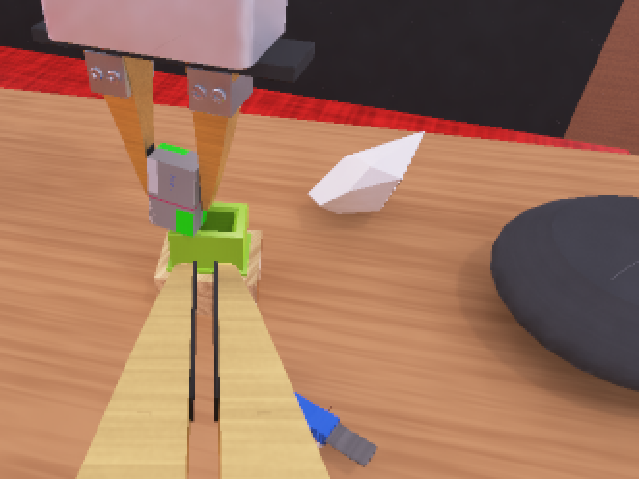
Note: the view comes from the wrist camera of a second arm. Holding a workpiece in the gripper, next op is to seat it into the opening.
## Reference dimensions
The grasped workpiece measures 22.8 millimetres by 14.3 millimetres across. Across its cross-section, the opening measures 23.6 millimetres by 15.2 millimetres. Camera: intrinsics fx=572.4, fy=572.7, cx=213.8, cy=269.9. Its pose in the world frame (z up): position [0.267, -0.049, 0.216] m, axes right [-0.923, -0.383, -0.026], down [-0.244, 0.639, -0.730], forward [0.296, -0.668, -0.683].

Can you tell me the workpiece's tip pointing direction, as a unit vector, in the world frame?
[0.07, 0.02, -1.00]

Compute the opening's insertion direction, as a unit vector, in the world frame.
[0.00, 0.00, -1.00]

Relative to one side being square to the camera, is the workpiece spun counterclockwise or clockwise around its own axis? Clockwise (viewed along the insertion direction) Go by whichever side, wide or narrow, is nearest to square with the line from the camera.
clockwise

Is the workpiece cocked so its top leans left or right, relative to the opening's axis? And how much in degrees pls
4° right

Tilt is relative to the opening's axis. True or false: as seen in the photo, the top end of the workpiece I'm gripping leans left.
False

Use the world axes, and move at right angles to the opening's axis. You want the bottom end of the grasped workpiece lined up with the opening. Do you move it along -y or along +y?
-y

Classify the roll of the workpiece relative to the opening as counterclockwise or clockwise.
clockwise
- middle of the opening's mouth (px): (208, 218)
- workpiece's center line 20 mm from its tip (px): (177, 186)
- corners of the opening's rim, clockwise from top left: (187, 207), (234, 209), (231, 229), (182, 226)
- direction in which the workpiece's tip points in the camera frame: [-0.05, 0.73, 0.69]
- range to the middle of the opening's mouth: 27.6 cm
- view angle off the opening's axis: 52°
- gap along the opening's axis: 1.1 mm
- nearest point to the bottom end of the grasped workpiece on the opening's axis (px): (208, 216)
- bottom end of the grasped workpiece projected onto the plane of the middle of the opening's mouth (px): (177, 223)
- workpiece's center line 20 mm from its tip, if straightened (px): (174, 186)
